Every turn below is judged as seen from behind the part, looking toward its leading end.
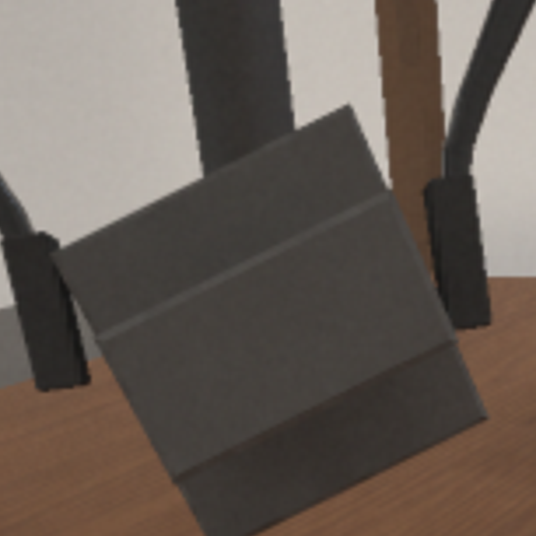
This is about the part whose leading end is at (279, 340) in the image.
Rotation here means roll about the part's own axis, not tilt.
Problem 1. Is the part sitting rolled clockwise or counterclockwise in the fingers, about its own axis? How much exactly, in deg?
Clockwise, 17°

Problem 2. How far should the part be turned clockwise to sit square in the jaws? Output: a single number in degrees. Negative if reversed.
-17
